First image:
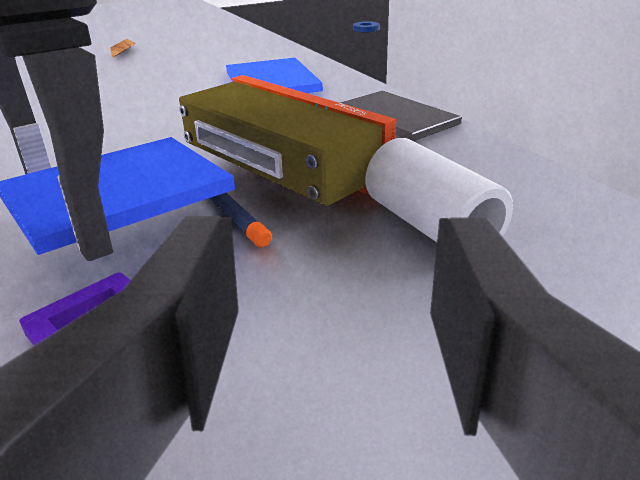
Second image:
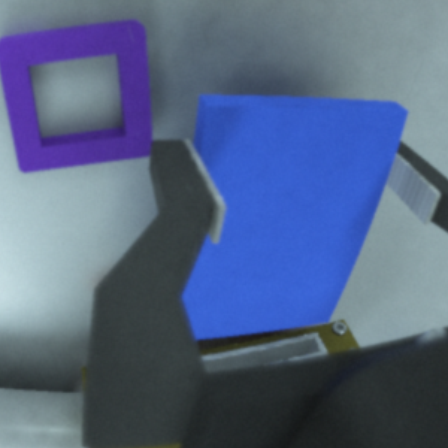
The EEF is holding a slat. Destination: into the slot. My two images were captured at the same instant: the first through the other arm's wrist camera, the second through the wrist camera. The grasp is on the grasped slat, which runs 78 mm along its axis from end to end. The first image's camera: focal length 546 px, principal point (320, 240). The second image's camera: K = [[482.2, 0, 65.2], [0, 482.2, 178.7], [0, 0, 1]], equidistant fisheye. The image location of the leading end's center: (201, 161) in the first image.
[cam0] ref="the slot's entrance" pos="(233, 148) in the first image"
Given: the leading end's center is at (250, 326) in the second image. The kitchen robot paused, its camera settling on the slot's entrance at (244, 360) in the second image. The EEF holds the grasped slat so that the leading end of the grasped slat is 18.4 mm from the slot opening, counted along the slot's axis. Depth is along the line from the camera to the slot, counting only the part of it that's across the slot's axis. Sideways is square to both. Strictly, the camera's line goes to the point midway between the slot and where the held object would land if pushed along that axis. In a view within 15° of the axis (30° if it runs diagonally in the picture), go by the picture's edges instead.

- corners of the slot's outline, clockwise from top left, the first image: (197, 126), (274, 158), (275, 172), (199, 139)
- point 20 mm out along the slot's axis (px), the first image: (197, 161)
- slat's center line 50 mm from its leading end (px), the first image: (88, 193)
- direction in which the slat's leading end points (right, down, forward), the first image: [0.78, -0.34, 0.52]
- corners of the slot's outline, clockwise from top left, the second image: (162, 367), (313, 337), (320, 350), (165, 382)
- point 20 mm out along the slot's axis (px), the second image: (252, 323)
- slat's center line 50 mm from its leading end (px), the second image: (291, 199)
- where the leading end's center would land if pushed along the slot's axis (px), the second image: (243, 360)
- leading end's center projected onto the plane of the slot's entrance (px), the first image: (234, 148)

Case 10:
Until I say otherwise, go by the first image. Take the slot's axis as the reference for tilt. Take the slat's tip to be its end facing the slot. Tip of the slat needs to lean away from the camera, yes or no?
Yes

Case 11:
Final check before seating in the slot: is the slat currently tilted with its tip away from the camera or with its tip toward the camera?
It is tilted with its tip 5° toward the camera.

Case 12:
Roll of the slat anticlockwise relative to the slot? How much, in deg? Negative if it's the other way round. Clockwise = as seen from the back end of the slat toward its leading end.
0

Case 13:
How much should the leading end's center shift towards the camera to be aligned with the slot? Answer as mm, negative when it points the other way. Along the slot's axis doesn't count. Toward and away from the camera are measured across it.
-0.1

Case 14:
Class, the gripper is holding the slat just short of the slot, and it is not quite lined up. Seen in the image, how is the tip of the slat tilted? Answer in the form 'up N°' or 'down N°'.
down 4°

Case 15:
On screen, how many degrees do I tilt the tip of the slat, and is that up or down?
4°, up
